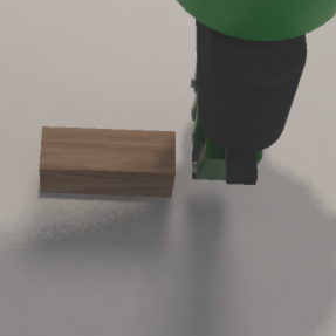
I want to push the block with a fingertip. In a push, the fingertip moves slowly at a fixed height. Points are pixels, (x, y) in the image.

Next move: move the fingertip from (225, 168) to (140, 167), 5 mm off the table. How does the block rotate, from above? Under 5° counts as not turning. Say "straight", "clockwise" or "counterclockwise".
straight
